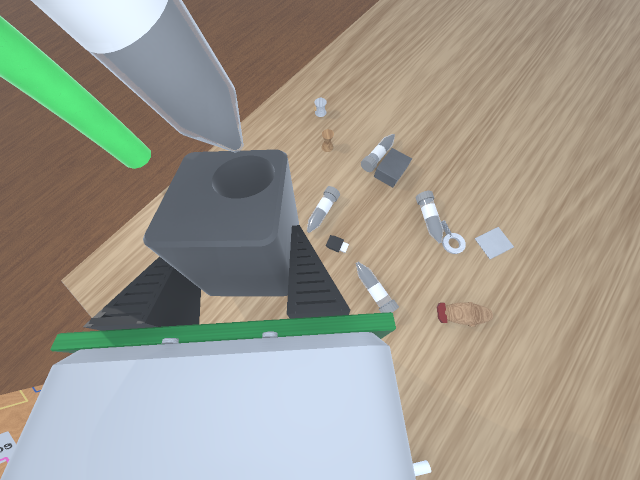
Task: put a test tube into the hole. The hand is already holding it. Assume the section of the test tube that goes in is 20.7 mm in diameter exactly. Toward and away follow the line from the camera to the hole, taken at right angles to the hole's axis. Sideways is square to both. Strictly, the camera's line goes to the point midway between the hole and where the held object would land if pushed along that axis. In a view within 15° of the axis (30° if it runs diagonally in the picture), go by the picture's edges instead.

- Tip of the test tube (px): [236, 145]
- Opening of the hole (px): [243, 175]
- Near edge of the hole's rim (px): [251, 196]
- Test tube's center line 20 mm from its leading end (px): [199, 101]
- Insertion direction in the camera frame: [0.05, 0.53, 0.85]
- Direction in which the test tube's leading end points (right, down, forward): [0.19, 0.20, 0.96]
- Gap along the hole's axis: 10 mm
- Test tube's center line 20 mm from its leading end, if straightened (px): [213, 83]
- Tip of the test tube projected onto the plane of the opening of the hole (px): [245, 168]
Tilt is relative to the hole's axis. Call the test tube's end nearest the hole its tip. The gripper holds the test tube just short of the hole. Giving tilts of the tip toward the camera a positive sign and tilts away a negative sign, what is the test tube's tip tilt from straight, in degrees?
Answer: -16°
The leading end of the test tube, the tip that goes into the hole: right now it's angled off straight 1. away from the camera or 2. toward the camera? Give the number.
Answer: 1
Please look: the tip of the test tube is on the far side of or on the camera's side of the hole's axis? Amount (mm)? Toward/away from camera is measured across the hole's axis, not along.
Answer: 4 mm to the far side
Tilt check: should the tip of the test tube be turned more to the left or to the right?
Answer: left
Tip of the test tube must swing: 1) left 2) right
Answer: 1
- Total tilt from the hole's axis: 22 degrees
